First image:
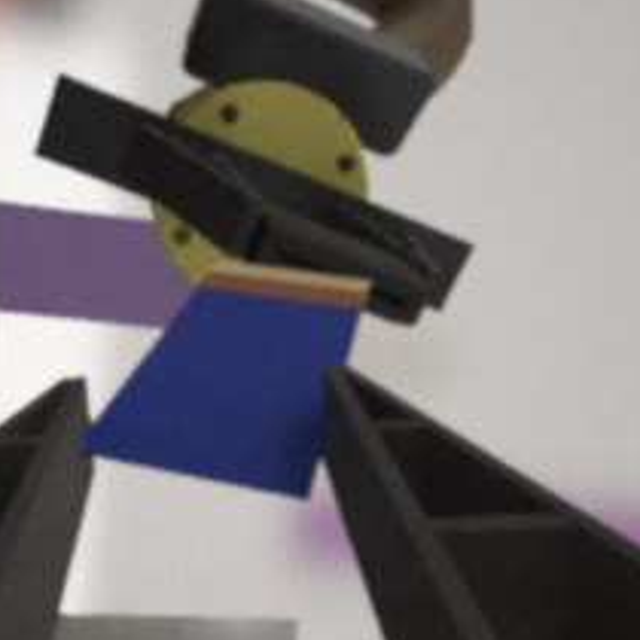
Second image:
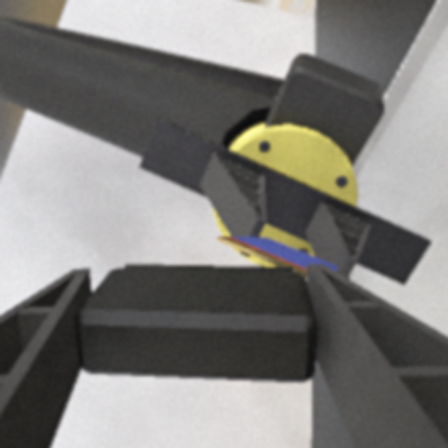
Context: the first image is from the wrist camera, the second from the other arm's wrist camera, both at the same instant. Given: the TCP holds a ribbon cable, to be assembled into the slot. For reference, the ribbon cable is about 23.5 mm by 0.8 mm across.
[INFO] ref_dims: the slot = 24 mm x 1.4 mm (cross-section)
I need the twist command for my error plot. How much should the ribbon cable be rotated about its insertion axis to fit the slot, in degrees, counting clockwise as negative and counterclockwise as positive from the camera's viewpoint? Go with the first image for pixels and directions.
-19°
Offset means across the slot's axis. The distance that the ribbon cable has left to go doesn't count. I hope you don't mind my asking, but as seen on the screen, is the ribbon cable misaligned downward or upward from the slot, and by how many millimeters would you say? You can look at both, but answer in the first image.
Upward, 4.0 mm
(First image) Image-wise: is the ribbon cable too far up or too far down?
Too far up
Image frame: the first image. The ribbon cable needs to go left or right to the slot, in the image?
Right
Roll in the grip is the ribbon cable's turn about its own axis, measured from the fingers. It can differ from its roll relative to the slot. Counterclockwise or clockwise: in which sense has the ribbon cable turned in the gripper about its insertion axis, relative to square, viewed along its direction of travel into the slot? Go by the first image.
Clockwise
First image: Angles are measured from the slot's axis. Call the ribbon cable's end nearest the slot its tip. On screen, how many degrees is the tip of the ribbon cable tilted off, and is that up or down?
10°, up
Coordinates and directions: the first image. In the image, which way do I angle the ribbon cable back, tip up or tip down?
Tip down
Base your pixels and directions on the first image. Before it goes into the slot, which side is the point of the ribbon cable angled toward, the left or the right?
It's angled toward the right.
